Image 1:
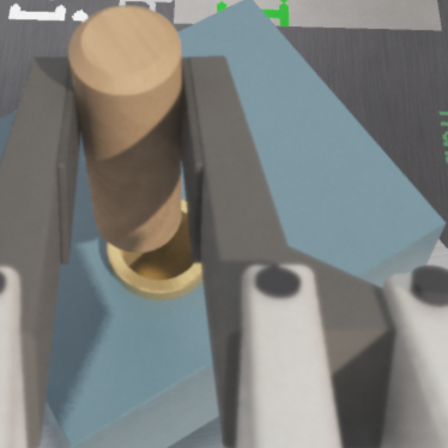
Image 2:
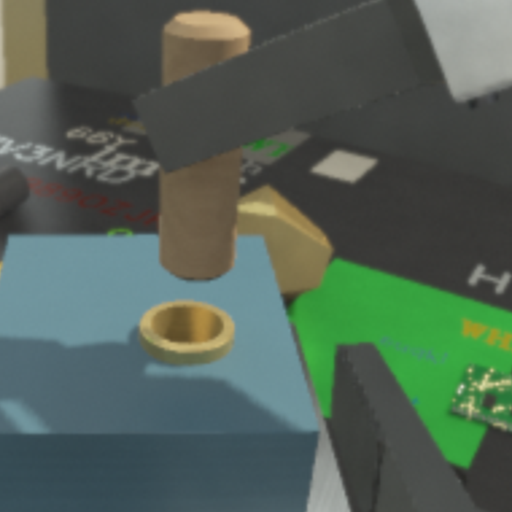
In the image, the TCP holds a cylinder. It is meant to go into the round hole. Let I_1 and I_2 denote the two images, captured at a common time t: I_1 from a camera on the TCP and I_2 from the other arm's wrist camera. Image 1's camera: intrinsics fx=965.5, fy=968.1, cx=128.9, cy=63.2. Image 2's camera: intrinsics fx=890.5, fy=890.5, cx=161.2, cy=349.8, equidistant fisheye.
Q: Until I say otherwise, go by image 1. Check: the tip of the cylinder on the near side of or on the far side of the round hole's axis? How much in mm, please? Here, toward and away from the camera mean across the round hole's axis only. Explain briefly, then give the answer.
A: Image 1: bottom at (138, 217), round hole at (159, 241)
Image 2: bottom at (196, 268), round hole at (187, 324)
Let g be the gap along the axis, d the offset away from image 1's camera, and s the offset to the right in image 1
s ≈ -3.8 mm
In image 1 it looks 4.5 mm out along the axis: 0.44 g + 0.9 d + 0.02 s = 4.5
In image 2 it looks 11.7 mm out along the axis: 0.85 g + 0.2 d + 0.49 s = 11.7
Solving: g = 16.7 mm, d = -3.1 mm
So: near side, 3.1 mm
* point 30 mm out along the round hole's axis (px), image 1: (156, 164)
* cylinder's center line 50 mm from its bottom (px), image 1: (124, 52)
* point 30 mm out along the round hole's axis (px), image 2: (192, 201)
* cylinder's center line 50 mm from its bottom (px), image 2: (206, 33)
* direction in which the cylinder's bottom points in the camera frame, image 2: [-0.02, 0.83, 0.56]
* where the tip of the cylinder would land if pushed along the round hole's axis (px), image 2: (193, 335)
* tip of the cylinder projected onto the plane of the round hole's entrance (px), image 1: (141, 257)
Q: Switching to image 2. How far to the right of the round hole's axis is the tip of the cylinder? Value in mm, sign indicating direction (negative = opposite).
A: +1.5
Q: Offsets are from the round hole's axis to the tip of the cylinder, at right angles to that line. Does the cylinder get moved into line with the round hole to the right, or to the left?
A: left
